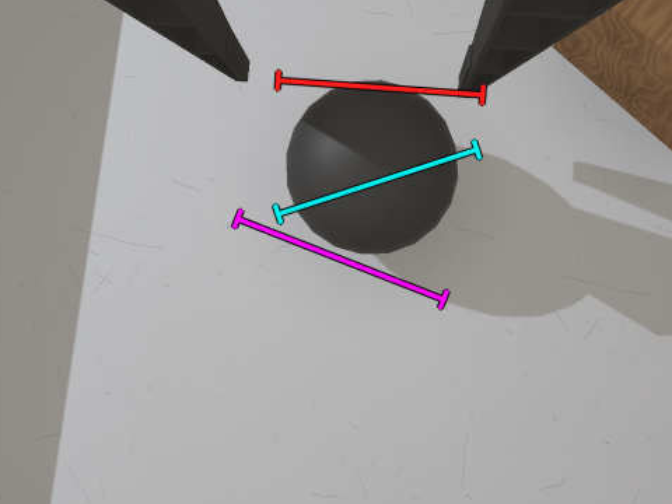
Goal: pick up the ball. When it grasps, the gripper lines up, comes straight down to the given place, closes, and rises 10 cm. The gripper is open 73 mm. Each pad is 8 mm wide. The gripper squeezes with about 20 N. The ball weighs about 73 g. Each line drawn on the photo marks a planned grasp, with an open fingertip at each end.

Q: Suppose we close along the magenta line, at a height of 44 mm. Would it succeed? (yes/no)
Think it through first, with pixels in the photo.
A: Open fingertips: (237, 218) and (443, 299)
Way in: clear.
Between the pads: nothing. They close 4 mm to the side of it.
Answer: no
